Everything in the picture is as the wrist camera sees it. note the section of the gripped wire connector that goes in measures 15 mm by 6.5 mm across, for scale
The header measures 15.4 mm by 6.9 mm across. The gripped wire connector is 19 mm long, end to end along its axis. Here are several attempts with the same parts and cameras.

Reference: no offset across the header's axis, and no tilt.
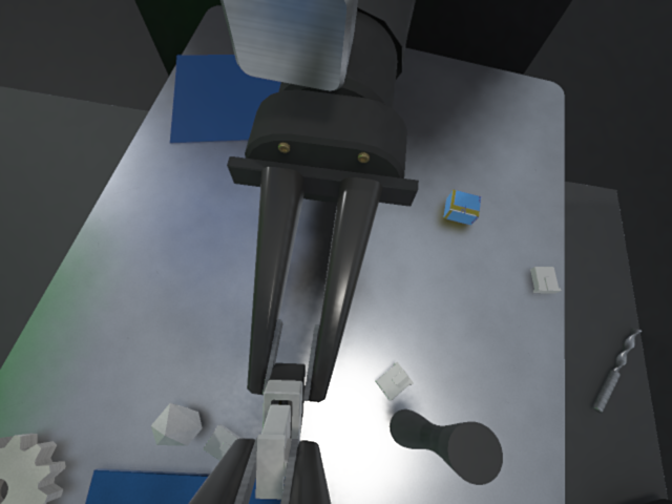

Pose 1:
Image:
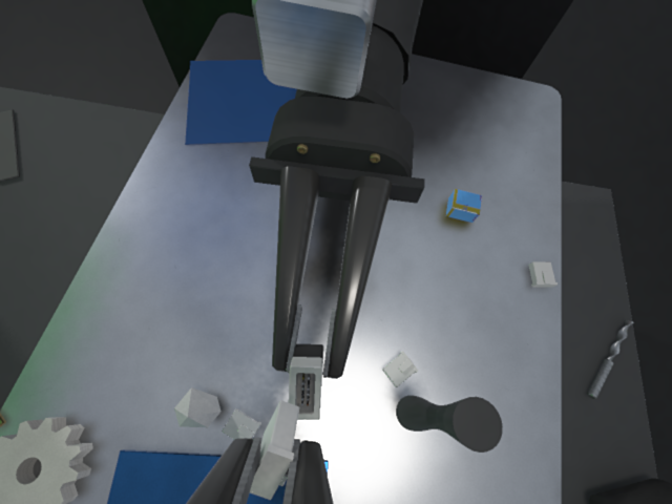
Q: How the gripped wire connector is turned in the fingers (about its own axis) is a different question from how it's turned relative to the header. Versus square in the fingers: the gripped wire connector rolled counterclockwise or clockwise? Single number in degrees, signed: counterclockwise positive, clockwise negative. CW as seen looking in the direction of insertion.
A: -21
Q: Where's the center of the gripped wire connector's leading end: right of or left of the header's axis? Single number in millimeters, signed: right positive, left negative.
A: -6.0
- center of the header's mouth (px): [305, 393]
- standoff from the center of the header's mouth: 17.1 mm

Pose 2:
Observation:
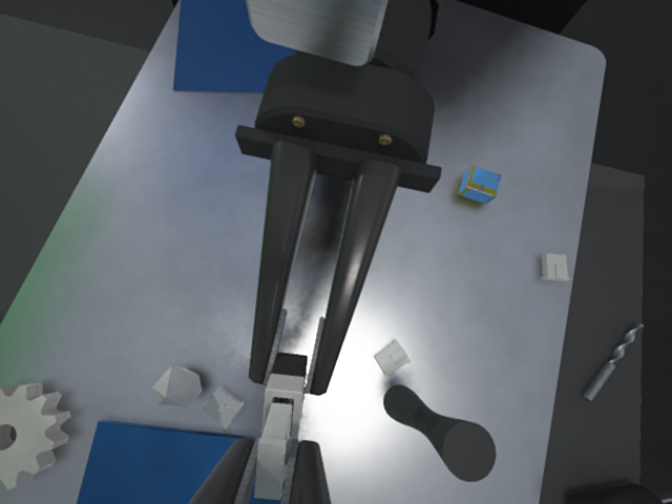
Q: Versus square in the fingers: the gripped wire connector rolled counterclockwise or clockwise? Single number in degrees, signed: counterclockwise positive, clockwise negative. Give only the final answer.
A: -3
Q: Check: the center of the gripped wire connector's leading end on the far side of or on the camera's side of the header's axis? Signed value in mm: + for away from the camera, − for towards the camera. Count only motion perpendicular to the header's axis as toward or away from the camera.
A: 0.0
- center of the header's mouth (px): [281, 418]
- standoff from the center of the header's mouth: 2.7 mm

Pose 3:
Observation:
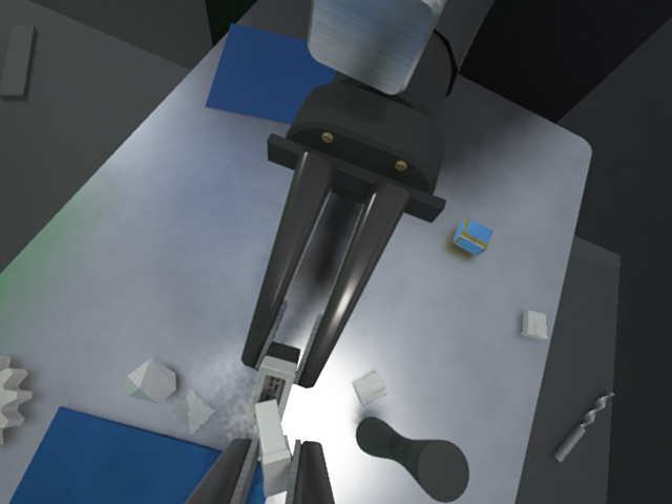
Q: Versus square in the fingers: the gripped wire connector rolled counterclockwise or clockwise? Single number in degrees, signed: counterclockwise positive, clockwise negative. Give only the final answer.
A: -2
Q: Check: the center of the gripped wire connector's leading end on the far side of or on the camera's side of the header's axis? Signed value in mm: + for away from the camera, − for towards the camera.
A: 2.1
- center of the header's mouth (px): [269, 399]
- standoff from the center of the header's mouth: 6.4 mm

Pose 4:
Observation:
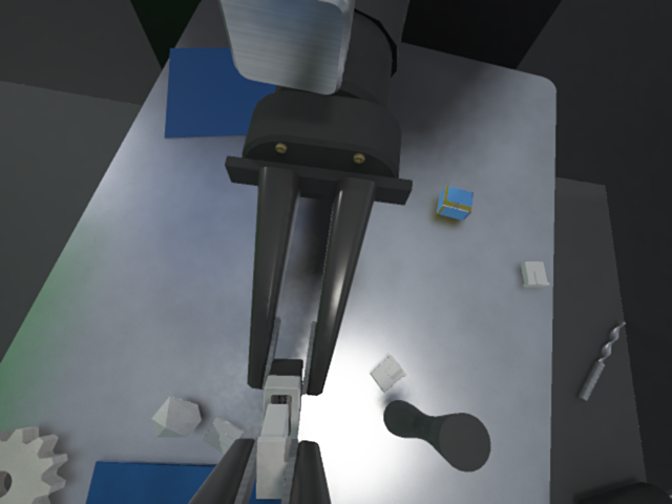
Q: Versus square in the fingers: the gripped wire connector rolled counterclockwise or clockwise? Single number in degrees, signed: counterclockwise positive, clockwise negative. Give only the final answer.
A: 0
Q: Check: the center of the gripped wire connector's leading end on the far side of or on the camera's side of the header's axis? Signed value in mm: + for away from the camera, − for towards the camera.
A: -1.7
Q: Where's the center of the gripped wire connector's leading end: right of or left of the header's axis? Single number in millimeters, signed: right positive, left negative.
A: -0.3
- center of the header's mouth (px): [280, 416]
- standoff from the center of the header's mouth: 7.9 mm

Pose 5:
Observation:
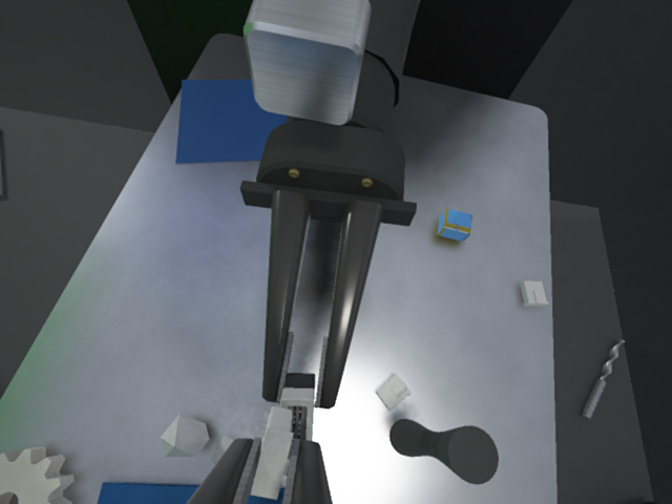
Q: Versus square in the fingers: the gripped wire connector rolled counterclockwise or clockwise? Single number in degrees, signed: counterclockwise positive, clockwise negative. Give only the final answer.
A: -12
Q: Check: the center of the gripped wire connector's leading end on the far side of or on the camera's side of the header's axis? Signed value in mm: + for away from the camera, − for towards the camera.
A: -4.6
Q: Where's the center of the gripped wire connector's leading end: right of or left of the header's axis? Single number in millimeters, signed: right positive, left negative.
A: -6.3
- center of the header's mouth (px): [296, 427]
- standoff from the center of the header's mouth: 12.1 mm

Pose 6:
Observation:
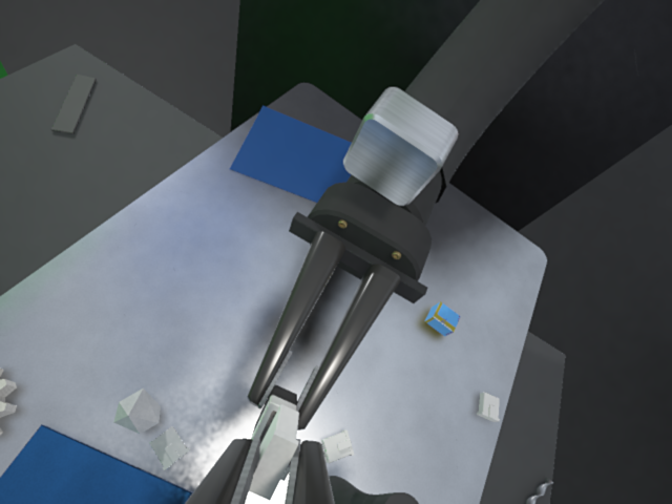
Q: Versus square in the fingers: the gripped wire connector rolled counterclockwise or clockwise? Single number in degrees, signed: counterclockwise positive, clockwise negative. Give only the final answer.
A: -24
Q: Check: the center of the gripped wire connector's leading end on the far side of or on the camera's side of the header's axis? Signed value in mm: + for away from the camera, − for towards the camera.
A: -13.7
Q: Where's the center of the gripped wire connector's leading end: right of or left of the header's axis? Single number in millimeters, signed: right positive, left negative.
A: 2.5
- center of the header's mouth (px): [271, 432]
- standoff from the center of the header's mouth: 29.4 mm

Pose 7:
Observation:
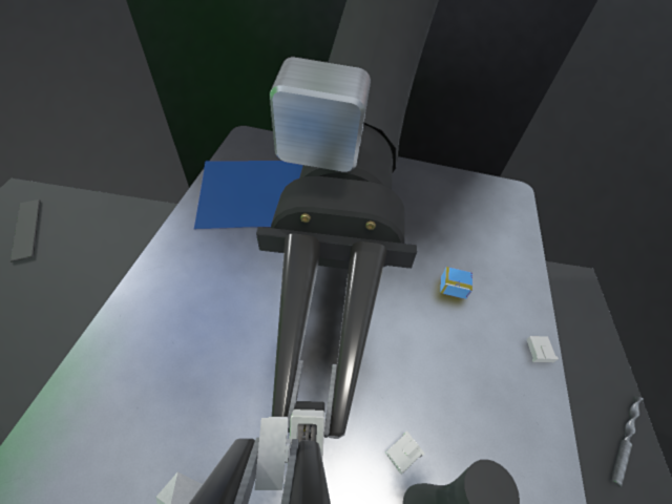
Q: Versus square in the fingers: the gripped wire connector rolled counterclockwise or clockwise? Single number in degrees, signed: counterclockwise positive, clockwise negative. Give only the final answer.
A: 0
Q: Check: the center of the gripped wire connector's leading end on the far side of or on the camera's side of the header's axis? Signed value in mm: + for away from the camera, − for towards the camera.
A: -2.9
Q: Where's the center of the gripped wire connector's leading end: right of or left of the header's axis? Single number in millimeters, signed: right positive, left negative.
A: -9.7
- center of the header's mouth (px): [306, 447]
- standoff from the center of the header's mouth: 12.2 mm
